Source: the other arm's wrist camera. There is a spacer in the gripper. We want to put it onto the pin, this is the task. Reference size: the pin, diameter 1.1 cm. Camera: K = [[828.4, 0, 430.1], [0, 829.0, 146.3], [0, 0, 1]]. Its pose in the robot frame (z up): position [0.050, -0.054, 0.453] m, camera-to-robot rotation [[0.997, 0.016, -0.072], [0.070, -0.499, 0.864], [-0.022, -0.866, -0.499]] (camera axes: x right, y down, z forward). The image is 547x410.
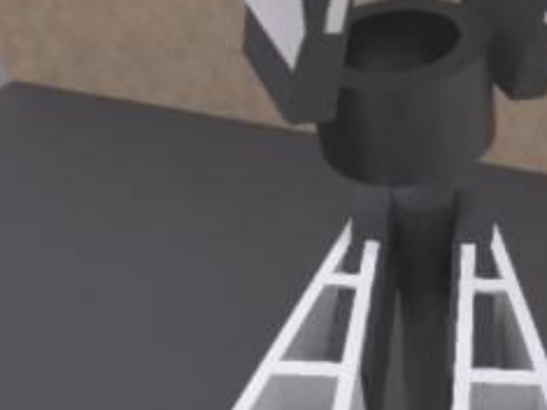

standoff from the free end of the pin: 16.3 mm
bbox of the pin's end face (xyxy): [393, 174, 455, 210]
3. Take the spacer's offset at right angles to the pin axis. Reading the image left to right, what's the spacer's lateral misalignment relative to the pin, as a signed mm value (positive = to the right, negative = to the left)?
-2.4 mm
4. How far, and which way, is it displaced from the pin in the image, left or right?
2.4 mm left
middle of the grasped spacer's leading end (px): [408, 132]
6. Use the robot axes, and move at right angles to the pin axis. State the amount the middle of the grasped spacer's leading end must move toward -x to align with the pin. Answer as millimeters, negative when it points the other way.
-1.8
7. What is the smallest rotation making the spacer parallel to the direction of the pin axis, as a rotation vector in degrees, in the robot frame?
[-3, 4, 0]
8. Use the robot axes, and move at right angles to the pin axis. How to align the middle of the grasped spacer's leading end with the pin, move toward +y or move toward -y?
+y
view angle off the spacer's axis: 55.7 degrees
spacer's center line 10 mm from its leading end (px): [401, 79]
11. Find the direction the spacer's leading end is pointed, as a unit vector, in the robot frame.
[0.07, 0.10, -0.99]
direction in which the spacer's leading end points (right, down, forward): [0.10, 0.81, 0.58]
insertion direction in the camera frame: [0.02, 0.84, 0.54]
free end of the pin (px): [424, 191]
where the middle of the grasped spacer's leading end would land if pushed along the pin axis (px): [411, 214]
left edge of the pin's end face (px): [393, 192]
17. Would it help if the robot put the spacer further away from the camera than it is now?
Yes
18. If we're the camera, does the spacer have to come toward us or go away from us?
away from us
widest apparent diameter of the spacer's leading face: 177 px
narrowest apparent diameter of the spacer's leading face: 100 px
